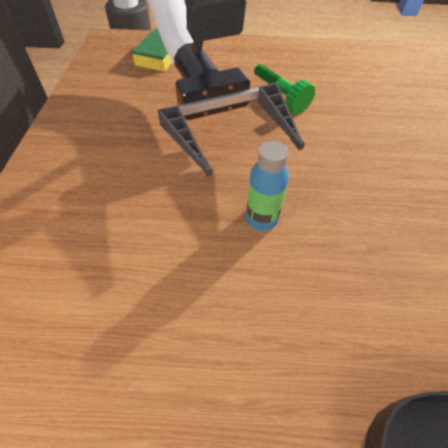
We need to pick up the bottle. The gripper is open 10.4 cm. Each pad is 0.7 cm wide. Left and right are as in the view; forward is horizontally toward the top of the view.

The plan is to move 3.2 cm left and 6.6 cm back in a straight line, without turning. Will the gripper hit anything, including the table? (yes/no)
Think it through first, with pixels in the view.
Path of the gripper's tip: (257, 159) to (228, 206)
Height above the table: 7.0 cm to 7.0 cm
After 4.3 cm, a finger hits the bottle at (284, 172).
Answer: yes
